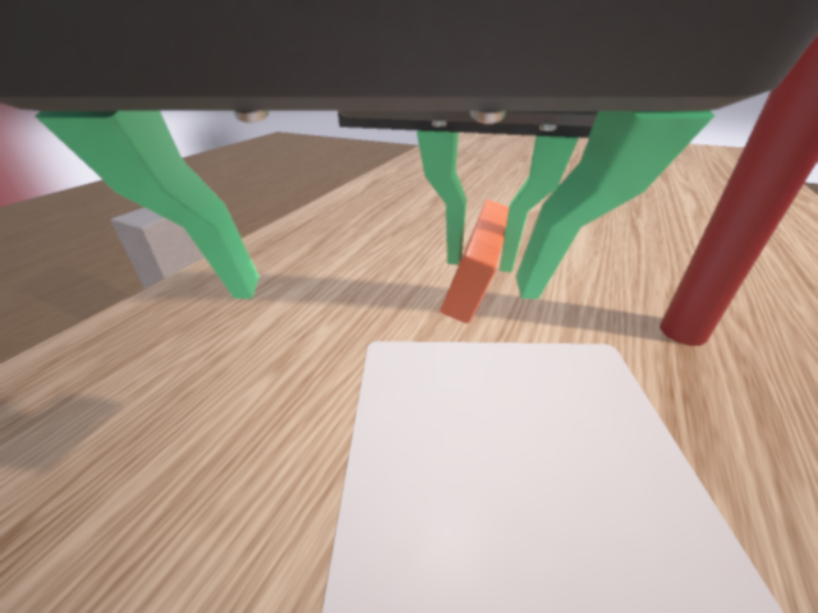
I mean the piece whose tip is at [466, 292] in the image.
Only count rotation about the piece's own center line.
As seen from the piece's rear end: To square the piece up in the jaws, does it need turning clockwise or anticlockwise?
clockwise
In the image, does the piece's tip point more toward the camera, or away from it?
toward
